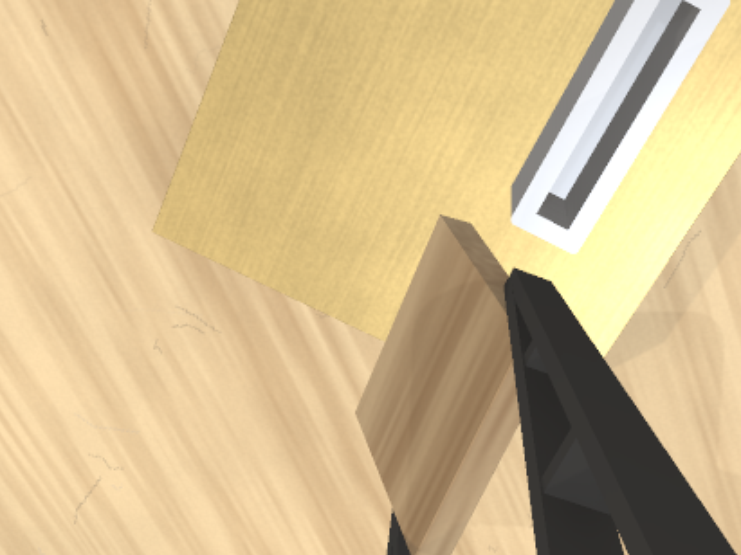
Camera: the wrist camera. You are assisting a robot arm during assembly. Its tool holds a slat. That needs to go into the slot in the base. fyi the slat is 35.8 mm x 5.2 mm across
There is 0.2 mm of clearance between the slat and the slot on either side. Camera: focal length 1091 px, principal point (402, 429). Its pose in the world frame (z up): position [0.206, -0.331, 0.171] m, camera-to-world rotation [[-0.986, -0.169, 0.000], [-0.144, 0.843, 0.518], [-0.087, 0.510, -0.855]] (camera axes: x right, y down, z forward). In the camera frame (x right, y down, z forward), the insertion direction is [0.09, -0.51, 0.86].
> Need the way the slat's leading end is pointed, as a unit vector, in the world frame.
[0.35, -0.05, -0.94]

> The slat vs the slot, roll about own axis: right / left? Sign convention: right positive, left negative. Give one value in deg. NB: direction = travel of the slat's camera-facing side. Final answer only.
-4

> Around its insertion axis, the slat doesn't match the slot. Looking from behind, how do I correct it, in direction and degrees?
Clockwise by 4°

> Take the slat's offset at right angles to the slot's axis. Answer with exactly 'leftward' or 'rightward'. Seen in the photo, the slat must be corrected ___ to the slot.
rightward

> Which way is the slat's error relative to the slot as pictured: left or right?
Left

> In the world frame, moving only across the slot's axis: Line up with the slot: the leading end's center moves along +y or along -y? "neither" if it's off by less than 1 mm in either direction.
-y

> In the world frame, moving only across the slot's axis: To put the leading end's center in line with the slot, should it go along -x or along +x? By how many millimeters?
-x, 24 mm

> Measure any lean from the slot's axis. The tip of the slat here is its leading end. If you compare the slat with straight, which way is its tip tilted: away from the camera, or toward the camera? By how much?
Toward the camera, 7 degrees

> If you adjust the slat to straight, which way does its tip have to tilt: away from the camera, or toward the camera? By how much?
Away from the camera, 7 degrees

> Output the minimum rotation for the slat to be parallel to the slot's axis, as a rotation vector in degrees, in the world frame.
[3, 20, 0]

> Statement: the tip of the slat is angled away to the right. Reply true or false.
false

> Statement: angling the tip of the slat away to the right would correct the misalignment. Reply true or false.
true

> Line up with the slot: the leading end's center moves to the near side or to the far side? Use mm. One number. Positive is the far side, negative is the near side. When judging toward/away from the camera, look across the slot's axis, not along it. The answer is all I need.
-28

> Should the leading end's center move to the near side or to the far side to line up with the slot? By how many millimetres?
Near side, 28 mm

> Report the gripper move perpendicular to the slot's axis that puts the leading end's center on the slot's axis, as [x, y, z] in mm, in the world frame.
[-24.5, -33.5, 0.0]
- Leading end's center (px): (410, 321)
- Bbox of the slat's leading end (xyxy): [354, 213, 470, 417]
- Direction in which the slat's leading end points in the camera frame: [-0.26, -0.58, 0.78]
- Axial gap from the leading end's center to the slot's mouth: 9 mm
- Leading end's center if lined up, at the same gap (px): (619, 135)
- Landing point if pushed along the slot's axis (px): (414, 296)
